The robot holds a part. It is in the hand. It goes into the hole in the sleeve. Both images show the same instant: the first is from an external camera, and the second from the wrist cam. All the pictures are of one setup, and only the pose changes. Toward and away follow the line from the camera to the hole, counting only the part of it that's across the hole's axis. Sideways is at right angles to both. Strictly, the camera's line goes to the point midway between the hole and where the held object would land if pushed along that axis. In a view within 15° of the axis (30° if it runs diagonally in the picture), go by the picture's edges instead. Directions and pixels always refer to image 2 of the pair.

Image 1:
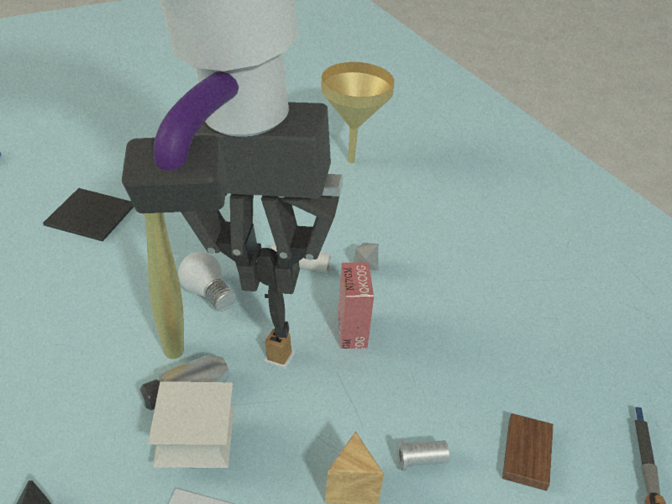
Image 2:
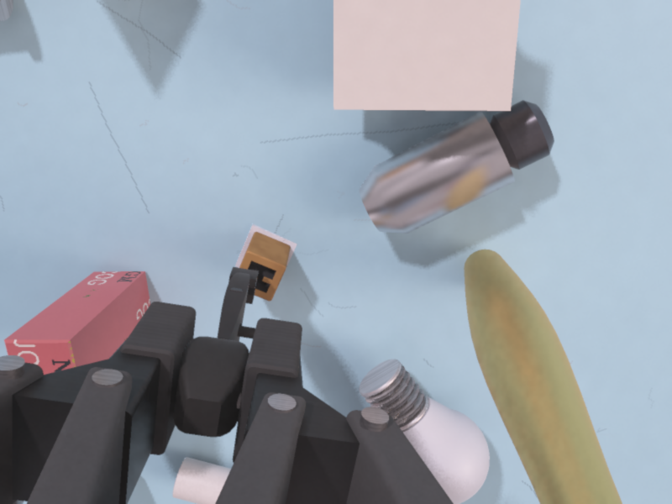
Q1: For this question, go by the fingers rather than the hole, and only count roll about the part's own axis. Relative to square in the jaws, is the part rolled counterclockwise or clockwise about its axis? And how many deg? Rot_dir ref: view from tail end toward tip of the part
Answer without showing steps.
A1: clockwise, 1°

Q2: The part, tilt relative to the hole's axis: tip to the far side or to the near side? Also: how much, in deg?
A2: far side, 6°
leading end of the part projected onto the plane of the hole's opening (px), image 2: (245, 275)
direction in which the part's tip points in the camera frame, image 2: [-0.05, -0.27, 0.96]
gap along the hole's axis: 4.0 mm

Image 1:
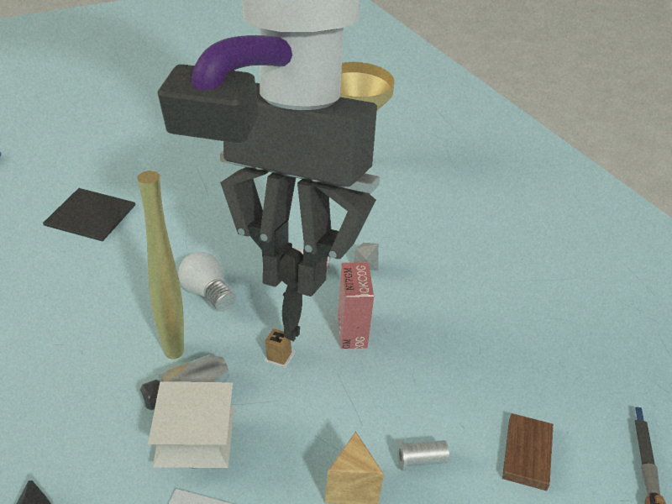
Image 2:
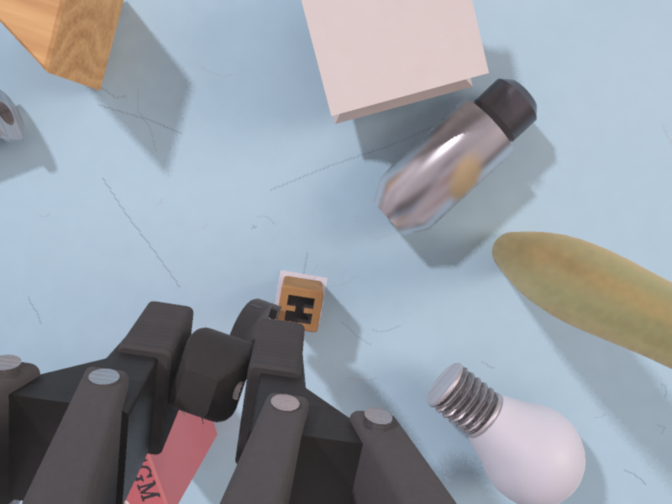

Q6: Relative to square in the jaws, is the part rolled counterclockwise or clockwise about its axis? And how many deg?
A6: clockwise, 9°

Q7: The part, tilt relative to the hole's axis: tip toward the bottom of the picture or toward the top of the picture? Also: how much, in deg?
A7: down, 3°
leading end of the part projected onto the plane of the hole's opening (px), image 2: (266, 311)
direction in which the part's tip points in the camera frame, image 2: [0.05, -0.08, 1.00]
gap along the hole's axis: 2.7 mm

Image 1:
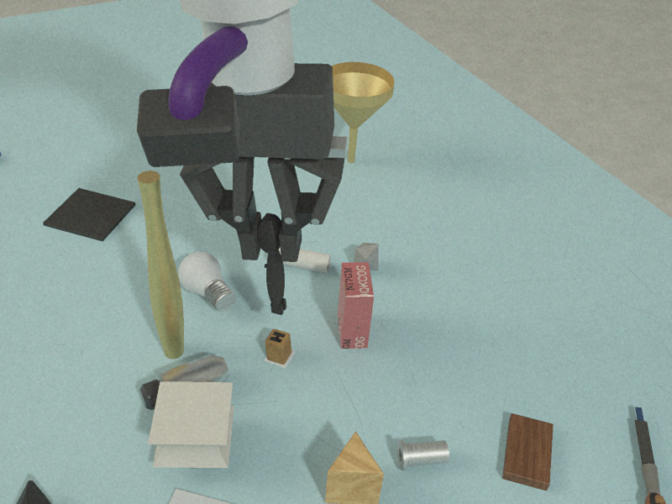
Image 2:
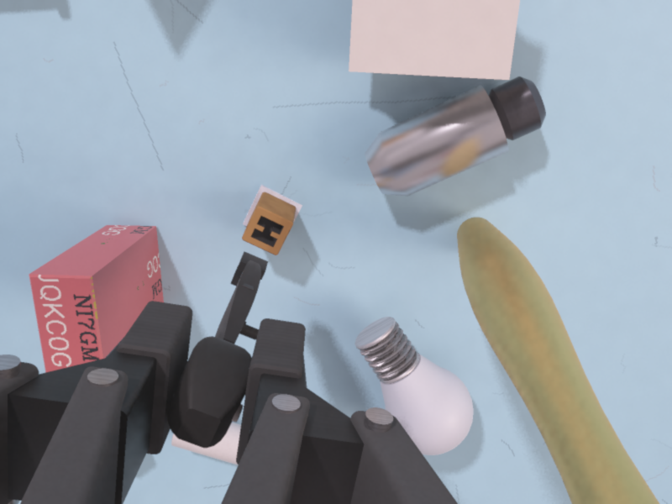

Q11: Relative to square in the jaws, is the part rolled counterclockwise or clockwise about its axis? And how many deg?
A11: clockwise, 15°

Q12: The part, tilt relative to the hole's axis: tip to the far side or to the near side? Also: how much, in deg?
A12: 0°
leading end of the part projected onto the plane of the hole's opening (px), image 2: (259, 243)
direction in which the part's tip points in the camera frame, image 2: [-0.01, -0.35, 0.93]
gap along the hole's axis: 20.5 mm

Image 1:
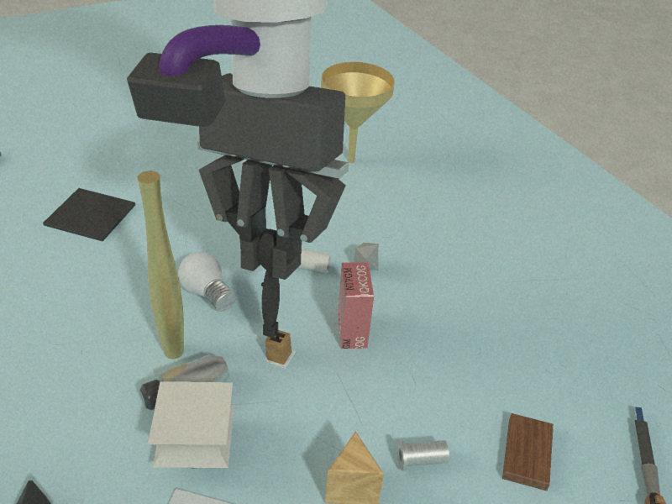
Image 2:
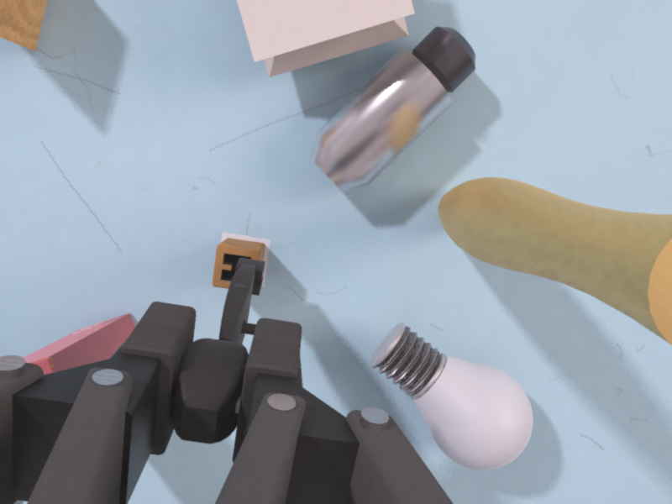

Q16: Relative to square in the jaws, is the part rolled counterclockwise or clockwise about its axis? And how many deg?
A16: 0°

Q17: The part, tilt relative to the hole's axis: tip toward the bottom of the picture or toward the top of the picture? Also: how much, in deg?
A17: up, 12°
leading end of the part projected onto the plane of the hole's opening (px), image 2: (251, 270)
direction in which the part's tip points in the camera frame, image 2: [-0.01, -0.33, 0.94]
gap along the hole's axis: 1.5 mm

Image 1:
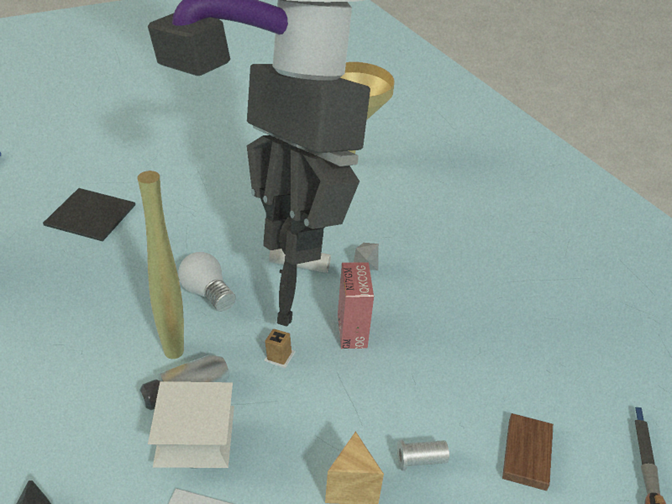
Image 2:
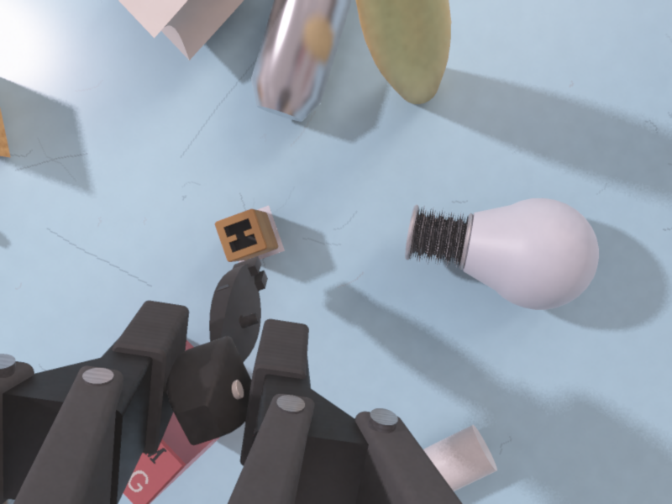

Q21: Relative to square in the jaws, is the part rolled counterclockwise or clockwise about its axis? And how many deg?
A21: counterclockwise, 30°

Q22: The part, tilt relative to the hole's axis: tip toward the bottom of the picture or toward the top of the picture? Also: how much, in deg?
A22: up, 18°
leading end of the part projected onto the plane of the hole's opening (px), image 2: (253, 270)
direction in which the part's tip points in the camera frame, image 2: [-0.01, -0.33, 0.94]
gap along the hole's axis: 2.5 mm
